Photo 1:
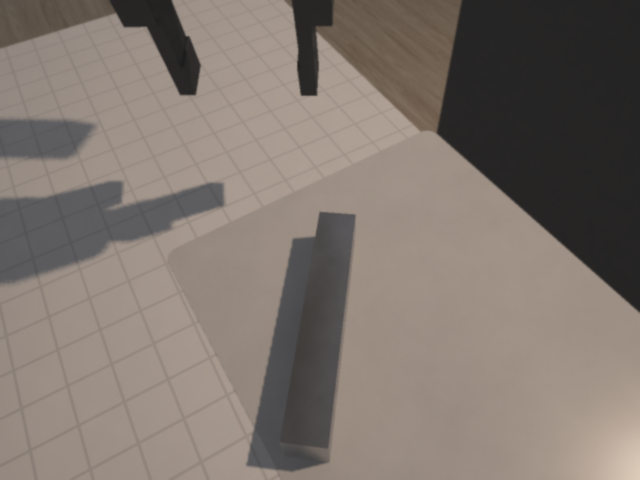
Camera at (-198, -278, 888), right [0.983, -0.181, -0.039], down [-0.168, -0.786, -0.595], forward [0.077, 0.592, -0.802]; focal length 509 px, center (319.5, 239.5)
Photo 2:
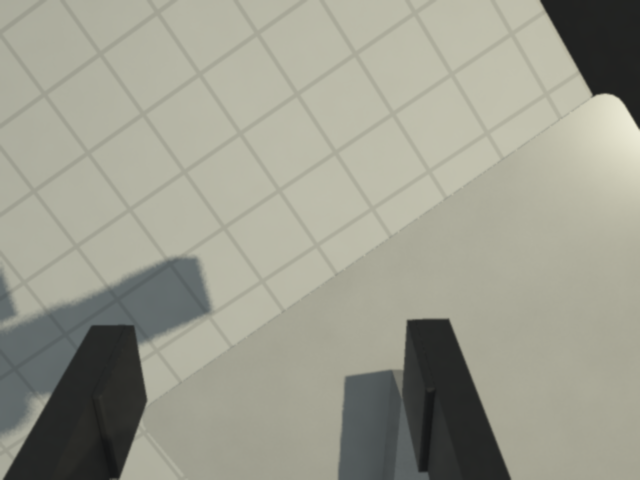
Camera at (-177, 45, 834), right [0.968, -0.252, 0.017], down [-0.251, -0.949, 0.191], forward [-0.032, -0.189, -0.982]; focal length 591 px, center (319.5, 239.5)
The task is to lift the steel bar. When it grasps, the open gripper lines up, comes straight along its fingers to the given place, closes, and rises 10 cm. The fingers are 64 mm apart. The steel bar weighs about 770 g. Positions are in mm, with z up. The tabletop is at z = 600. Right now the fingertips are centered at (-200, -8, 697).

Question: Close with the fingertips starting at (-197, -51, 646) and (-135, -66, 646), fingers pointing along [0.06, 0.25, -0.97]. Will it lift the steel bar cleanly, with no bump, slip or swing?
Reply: No
